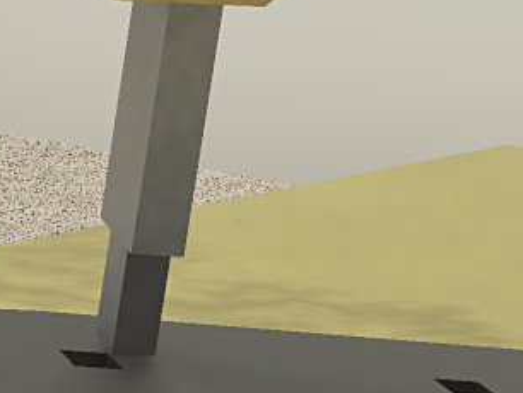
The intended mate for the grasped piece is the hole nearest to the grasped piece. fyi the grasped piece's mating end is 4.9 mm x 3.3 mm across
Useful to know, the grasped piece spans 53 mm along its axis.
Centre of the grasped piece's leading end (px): (124, 345)
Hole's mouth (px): (91, 359)
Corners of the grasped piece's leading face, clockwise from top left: (95, 333), (137, 335), (155, 357), (111, 354)
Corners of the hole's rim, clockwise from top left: (58, 349), (107, 353), (124, 369), (74, 366)
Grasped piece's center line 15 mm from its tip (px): (154, 151)
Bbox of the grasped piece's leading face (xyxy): [95, 333, 155, 357]
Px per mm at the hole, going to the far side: 2.8
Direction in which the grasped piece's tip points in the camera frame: [-0.18, 0.95, 0.27]
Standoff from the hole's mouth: 0.4 mm
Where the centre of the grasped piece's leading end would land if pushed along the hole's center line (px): (124, 350)
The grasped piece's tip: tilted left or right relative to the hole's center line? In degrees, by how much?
1 degree left
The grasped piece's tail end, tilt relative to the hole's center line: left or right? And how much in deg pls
1 degree right
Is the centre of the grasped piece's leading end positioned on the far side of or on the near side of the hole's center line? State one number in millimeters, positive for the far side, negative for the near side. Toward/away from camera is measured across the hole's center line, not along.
4.9
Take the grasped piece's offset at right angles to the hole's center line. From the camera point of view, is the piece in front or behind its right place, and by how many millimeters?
Behind, 4.9 mm
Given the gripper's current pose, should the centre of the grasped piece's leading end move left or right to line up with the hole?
Left
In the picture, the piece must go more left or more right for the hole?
More left
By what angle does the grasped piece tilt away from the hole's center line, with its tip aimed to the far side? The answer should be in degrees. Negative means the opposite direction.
6
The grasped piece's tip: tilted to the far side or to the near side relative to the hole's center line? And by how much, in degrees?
6 degrees to the far side
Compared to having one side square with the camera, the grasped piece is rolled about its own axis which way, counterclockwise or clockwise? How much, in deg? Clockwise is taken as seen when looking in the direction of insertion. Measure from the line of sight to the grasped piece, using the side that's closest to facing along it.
17 degrees counterclockwise
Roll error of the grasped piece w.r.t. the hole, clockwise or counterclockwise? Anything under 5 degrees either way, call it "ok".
ok
